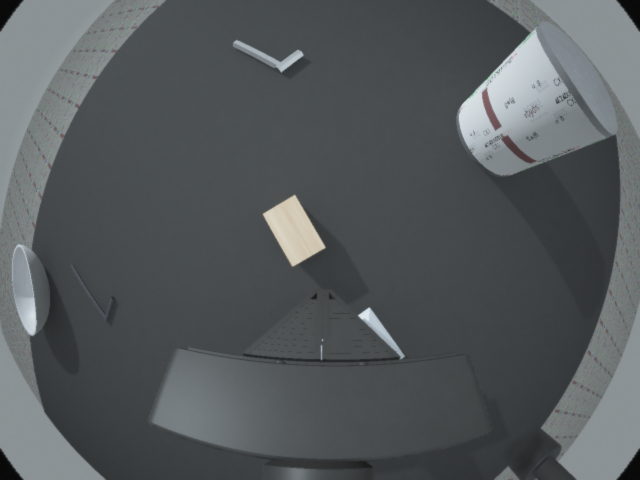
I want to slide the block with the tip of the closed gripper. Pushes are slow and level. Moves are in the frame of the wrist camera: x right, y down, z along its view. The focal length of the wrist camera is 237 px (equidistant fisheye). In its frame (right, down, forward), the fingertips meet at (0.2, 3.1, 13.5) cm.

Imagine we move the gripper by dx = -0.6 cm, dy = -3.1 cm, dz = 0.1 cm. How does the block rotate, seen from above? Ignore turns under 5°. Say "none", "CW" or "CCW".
CCW
